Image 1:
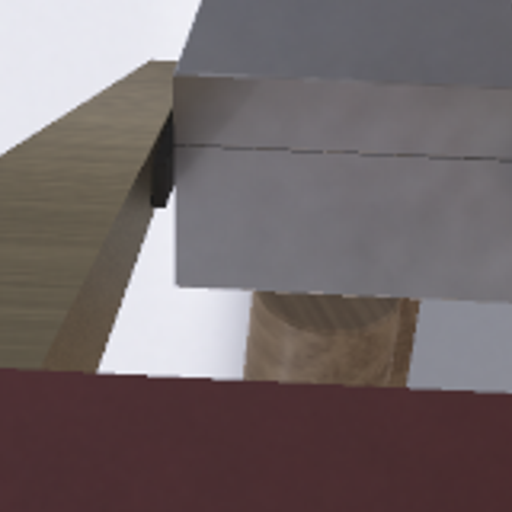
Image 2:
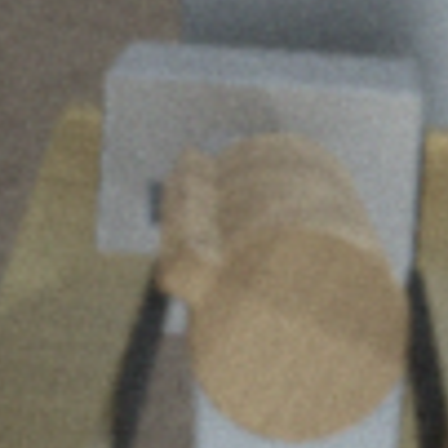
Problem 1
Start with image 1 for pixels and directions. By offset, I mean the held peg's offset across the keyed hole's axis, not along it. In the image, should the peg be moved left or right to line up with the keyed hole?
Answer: Right

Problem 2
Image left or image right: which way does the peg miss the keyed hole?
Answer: Image left

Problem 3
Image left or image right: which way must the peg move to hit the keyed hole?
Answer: Image right

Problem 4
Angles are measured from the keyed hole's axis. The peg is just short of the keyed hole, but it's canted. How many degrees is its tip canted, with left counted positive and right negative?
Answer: -4.7°

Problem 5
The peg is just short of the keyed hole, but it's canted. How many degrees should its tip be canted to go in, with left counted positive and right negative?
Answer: +4.7°

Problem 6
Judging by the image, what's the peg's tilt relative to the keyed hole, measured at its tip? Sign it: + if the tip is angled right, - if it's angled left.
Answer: 4.7°

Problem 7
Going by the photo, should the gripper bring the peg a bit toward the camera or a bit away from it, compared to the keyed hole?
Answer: A bit toward the camera, 2 mm.

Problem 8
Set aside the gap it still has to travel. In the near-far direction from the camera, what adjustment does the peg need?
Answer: Move it nearer the camera.
